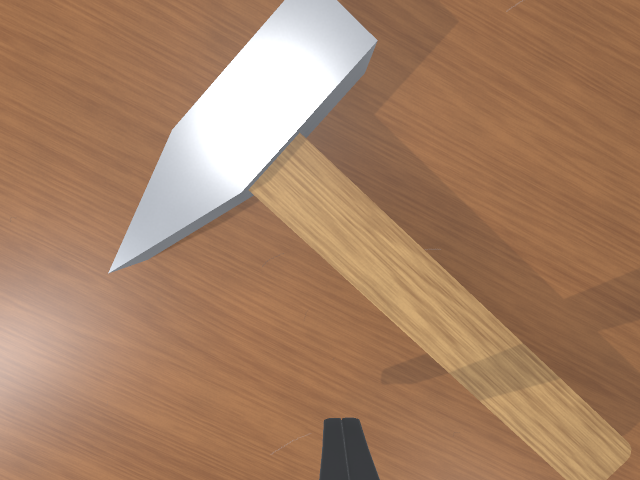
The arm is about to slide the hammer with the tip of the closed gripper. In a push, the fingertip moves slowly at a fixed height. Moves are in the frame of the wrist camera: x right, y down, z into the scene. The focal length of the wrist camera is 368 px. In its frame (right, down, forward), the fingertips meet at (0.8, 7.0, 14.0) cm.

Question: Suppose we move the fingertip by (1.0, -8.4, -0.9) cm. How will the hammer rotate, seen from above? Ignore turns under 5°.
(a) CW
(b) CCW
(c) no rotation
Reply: b

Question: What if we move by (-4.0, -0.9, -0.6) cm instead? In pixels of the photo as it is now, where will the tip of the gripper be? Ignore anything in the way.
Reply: (233, 408)

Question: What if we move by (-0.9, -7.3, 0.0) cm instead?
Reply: (318, 232)
